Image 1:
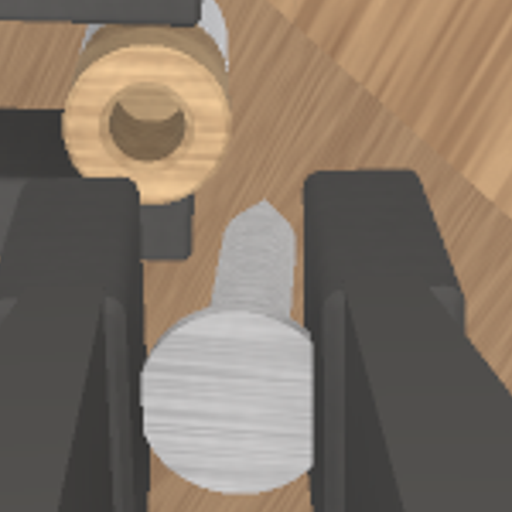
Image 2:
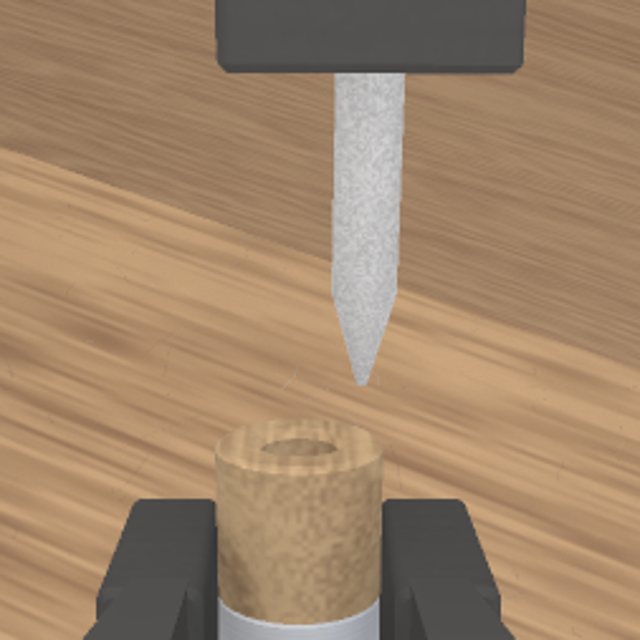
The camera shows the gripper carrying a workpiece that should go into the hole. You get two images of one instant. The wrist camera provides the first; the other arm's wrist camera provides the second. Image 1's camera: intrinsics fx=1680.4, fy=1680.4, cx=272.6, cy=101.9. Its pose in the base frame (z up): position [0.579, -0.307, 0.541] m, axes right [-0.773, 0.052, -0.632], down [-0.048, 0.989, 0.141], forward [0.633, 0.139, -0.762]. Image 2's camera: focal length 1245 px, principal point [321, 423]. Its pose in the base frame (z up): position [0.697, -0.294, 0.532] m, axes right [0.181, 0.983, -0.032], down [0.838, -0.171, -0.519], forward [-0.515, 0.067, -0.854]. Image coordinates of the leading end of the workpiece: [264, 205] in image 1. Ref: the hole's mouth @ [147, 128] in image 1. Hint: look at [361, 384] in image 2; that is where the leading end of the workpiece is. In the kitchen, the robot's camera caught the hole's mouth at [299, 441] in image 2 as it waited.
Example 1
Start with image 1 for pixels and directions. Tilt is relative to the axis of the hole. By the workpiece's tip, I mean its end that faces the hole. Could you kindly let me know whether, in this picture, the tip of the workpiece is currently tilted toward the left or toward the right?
The tip is tilted toward the right.

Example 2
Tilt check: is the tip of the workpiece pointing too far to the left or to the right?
right

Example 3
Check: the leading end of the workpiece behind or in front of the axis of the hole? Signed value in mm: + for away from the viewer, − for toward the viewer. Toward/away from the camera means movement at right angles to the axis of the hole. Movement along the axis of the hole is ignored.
4.8
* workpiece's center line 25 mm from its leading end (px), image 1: [241, 372]
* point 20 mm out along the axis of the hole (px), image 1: [134, 237]
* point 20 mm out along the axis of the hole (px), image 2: [299, 133]
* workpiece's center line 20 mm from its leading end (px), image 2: [369, 100]
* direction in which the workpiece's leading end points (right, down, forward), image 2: [-0.02, 0.93, 0.37]
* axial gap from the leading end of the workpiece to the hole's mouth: 1.8 mm
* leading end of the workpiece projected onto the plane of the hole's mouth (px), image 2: [361, 407]
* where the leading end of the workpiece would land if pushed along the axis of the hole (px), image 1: [263, 196]

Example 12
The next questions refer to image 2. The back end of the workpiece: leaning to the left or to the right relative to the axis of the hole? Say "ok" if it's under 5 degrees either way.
ok

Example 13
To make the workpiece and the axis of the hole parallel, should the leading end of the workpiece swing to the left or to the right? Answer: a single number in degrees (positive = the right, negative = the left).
1
